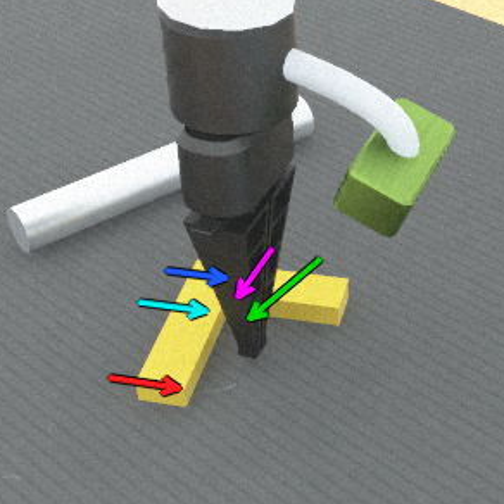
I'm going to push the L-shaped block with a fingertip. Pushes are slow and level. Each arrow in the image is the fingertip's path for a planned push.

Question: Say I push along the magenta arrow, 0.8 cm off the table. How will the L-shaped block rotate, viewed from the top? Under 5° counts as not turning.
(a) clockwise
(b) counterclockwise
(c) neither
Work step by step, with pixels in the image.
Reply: The push goes from (271, 250) to (238, 296).
In the image, it goes mostly down.
The center of mass is at (228, 316).
The push's line passes through the center of mass.
Pushing down, through the center of mass, slides it with almost no turn.
Answer: c
